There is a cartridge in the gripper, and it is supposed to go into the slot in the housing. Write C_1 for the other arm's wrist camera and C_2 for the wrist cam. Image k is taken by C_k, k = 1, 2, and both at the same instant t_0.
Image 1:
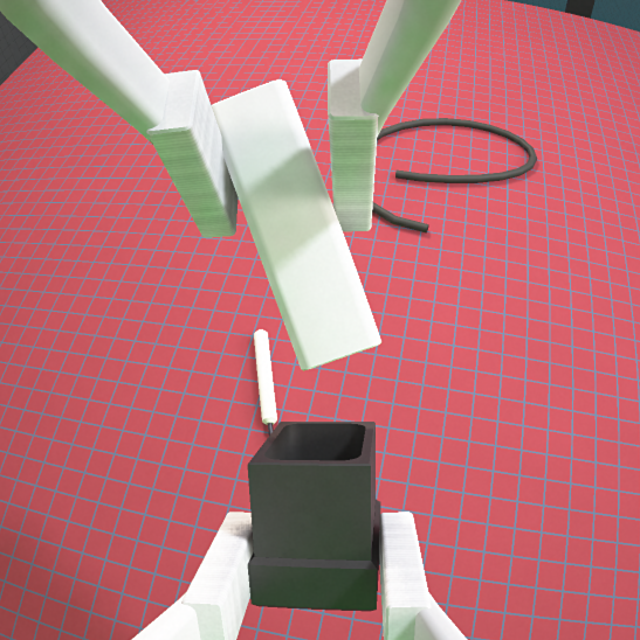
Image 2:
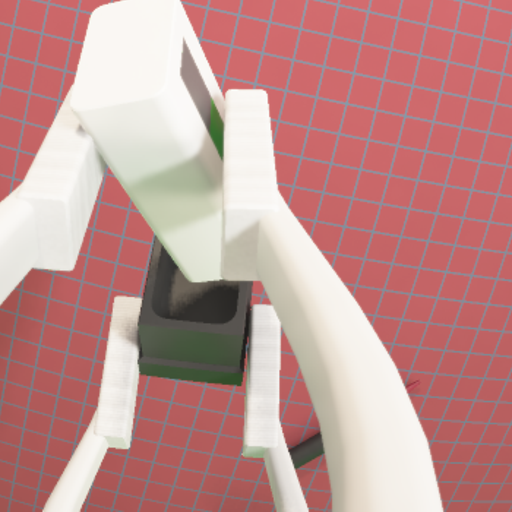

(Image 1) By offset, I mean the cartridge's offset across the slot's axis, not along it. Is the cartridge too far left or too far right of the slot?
right
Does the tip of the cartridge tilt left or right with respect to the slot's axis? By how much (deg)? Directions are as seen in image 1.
Right, 18 deg
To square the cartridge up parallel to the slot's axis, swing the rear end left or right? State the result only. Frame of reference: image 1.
Right
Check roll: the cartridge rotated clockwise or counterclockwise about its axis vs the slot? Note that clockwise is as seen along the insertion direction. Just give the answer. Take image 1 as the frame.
Counterclockwise
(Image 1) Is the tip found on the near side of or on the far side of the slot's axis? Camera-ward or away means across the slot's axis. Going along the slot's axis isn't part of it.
Near side
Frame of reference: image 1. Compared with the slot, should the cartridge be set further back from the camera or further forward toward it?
Further back
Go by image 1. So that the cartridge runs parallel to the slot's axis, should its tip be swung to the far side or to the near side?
Far side
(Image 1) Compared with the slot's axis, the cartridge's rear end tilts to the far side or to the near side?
Far side
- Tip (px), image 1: (342, 350)
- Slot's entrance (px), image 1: (318, 439)
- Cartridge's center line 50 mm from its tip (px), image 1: (271, 157)
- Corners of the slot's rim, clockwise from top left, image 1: (286, 423), (366, 423), (360, 460), (260, 459)
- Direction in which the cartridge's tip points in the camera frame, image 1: [0.34, 0.92, 0.20]
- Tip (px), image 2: (225, 228)
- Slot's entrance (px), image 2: (199, 267)
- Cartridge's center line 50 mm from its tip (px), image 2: (150, 93)
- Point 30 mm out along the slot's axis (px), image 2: (199, 207)
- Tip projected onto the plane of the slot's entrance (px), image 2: (222, 271)
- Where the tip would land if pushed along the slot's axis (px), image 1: (343, 440)
